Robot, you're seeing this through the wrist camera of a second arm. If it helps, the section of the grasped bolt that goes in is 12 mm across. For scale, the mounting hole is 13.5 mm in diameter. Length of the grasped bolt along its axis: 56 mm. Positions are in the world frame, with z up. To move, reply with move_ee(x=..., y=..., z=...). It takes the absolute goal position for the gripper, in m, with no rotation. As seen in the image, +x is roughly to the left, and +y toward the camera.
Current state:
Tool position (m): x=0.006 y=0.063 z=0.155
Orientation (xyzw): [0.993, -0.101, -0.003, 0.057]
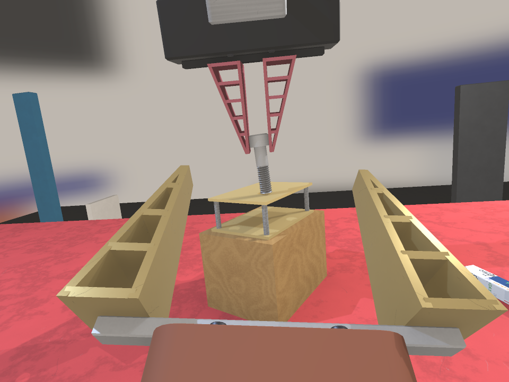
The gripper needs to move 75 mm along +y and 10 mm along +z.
move_ee(x=0.006, y=0.138, z=0.165)
